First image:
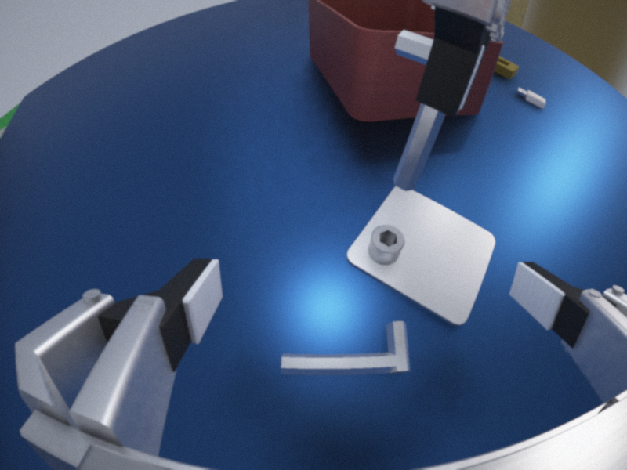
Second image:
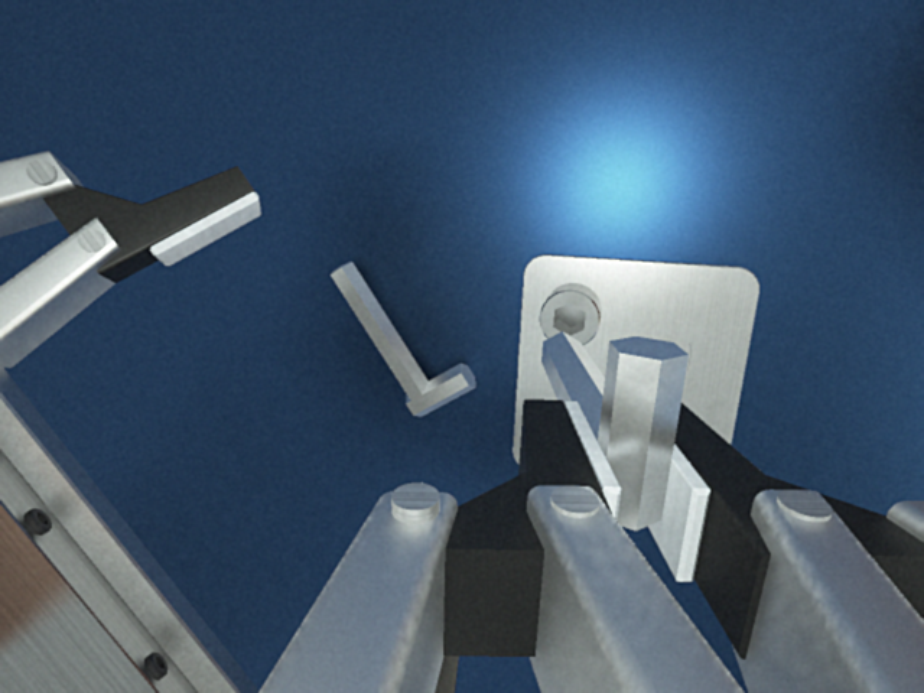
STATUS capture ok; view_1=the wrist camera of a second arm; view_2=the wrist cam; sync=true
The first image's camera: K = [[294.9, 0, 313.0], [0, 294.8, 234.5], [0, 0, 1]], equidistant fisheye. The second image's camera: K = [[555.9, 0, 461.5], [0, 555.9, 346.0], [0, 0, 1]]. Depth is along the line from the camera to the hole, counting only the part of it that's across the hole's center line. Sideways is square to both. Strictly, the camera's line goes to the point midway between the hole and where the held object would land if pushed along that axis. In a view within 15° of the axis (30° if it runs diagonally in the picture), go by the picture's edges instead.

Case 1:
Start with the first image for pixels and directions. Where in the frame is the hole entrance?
[388, 238]
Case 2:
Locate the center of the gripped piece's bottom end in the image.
[403, 185]
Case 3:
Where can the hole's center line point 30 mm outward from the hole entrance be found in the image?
[402, 196]
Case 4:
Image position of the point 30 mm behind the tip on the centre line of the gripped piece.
[431, 114]
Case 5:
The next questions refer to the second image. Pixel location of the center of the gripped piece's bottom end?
[560, 351]
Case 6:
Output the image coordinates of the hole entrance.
[569, 319]
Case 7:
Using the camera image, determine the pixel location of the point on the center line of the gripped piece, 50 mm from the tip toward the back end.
[629, 478]
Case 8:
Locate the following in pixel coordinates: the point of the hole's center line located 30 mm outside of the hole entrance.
[557, 350]
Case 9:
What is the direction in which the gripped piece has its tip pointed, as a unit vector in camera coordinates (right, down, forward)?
[-0.01, -0.31, 0.95]
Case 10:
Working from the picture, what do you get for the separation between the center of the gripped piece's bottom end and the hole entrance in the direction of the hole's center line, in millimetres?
34.5 mm
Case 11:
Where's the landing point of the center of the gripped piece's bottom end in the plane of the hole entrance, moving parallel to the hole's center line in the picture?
[573, 315]
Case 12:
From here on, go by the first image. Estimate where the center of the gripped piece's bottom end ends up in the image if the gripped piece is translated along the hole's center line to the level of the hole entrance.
[387, 235]
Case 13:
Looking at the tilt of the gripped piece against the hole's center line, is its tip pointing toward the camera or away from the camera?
toward
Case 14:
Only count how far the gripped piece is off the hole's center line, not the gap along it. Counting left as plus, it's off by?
1.0 mm
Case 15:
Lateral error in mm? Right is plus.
-1.0 mm
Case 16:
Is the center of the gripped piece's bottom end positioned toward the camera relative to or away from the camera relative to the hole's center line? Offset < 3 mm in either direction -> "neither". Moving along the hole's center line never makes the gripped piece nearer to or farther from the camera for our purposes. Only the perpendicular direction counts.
neither
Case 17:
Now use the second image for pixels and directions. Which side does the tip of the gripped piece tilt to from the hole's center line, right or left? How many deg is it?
left, 16°
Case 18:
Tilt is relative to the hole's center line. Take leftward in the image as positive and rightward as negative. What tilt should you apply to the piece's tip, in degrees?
-16°
